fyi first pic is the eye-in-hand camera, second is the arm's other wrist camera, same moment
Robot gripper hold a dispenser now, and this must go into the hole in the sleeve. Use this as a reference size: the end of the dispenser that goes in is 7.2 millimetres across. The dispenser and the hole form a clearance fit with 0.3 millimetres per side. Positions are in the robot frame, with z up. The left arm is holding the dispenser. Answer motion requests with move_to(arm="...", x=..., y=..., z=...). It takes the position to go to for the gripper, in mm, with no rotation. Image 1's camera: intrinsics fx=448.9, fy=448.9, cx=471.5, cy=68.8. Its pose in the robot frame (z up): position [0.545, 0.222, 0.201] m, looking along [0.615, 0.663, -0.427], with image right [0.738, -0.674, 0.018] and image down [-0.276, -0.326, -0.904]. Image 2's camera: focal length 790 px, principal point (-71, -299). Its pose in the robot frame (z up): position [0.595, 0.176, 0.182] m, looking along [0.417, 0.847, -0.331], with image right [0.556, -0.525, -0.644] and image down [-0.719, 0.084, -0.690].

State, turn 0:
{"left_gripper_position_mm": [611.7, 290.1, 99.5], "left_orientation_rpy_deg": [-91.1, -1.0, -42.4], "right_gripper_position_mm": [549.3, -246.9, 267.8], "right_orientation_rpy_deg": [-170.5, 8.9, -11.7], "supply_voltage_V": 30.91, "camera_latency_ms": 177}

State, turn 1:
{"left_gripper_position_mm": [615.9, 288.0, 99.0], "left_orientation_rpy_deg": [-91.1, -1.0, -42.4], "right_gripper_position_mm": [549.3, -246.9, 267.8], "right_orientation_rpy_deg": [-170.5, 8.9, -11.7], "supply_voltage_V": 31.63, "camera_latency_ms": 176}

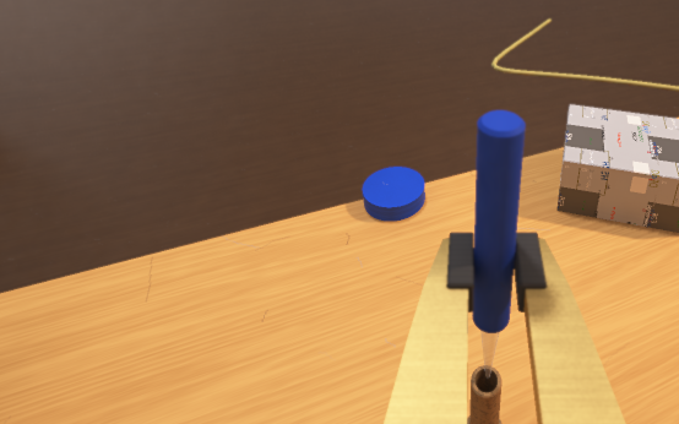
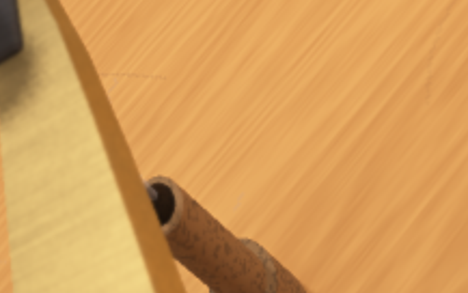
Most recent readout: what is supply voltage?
31.63 V

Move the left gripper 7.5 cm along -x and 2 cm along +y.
move_to(arm="left", x=540.9, y=308.0, z=99.0)

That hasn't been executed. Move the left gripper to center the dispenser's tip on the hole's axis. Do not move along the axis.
move_to(arm="left", x=615.0, y=287.7, z=99.0)
